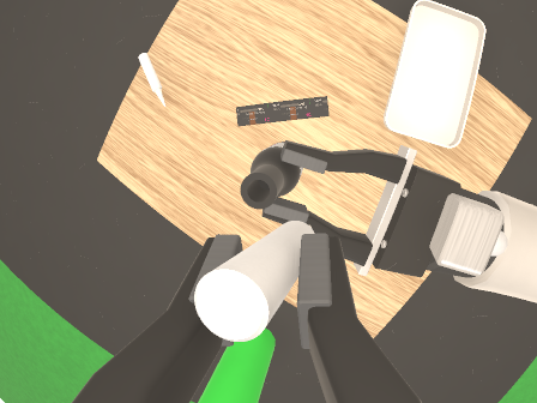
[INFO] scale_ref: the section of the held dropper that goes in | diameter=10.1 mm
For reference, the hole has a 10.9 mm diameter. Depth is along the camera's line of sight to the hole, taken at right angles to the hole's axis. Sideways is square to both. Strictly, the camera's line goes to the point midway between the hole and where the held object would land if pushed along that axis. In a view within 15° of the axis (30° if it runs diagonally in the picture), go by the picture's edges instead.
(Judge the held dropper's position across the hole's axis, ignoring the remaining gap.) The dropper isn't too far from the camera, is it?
Yes, it is.

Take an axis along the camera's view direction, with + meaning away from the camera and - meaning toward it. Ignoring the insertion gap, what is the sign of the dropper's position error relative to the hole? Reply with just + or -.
+

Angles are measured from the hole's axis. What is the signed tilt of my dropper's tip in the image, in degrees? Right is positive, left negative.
10.1°

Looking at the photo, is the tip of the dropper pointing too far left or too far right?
It's pointing too far right.

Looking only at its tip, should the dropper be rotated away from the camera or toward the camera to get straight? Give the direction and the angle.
Toward the camera, 4.9°

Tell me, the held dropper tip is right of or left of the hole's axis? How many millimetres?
right, 27 mm

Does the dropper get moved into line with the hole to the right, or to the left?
left
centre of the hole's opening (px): (258, 191)
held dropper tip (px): (309, 227)
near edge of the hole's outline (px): (262, 180)
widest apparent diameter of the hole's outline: 23 px
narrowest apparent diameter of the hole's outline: 22 px
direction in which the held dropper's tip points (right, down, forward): [0.17, 0.04, 0.99]
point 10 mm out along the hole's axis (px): (254, 195)
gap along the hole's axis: 11 mm
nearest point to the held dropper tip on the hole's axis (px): (253, 196)
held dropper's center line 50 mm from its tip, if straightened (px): (302, 281)
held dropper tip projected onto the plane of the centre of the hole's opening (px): (310, 219)
